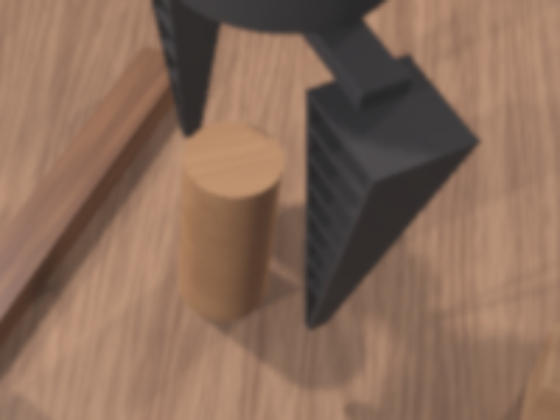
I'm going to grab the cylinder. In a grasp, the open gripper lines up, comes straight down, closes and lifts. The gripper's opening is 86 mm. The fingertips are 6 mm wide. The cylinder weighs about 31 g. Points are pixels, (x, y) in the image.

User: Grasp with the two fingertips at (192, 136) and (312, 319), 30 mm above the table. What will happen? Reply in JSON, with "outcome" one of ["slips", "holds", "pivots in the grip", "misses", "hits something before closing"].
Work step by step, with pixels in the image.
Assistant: Way in: clear.
The fingers overlap it by 37 mm from their tips.
Width at the pads: 30 mm
Once gripped, the pads press on it about 5° from head-on.
Weight: about 31 g
Center of mass: (228, 224), 8 mm horizontally from the middle of where it's gripped
The pads can hold that.
Answer: {"outcome": "holds"}
